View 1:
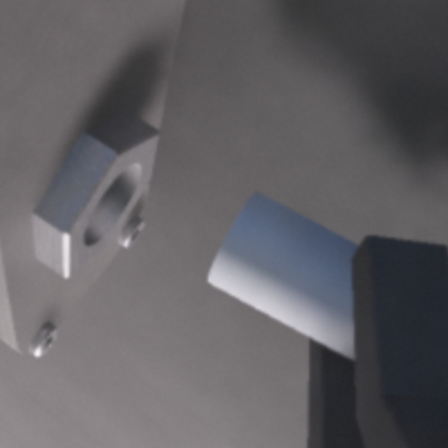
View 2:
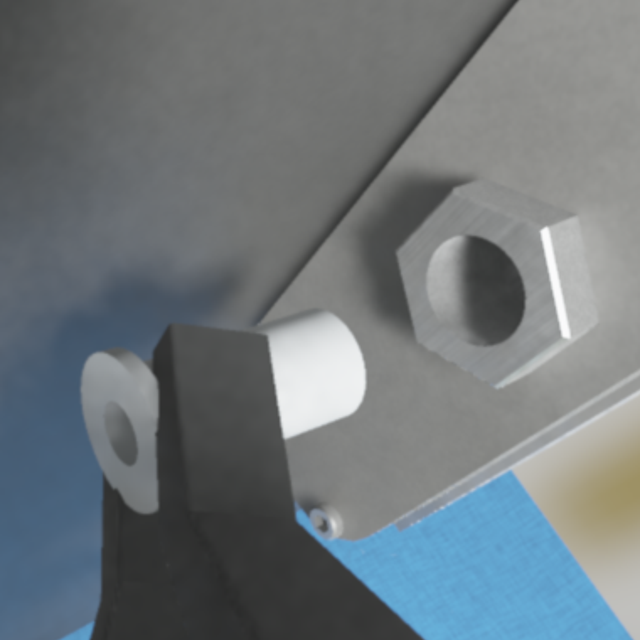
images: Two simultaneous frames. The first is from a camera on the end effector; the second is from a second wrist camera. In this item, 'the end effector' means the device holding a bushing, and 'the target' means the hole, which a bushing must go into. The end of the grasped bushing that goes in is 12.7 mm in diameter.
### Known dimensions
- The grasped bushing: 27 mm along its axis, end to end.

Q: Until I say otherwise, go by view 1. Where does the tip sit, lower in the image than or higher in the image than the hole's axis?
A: Higher
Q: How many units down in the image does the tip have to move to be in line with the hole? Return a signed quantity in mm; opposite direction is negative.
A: 5.0
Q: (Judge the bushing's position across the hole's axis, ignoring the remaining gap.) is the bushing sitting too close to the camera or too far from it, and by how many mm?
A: too close to the camera, 6.2 mm
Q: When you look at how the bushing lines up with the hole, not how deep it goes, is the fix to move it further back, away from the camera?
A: Yes
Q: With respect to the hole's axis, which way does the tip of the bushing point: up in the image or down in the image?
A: Down
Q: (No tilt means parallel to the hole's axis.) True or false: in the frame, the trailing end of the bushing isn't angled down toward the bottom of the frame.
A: True
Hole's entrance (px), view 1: (112, 205)
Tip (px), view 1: (233, 236)
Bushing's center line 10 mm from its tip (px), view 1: (305, 275)
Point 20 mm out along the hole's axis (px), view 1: (237, 285)
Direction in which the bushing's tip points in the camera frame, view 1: [-0.88, -0.47, 0.01]
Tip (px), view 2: (325, 363)
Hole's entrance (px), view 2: (473, 291)
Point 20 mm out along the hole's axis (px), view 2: (345, 346)
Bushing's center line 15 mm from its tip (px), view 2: (214, 401)
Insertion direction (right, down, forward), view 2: [0.84, -0.33, 0.43]
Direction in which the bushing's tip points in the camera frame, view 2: [0.88, -0.28, 0.38]
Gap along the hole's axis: 16.8 mm
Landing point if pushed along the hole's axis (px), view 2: (427, 319)
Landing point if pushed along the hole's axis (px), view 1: (122, 165)
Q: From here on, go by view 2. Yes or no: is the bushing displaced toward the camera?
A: No
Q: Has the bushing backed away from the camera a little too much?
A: Yes
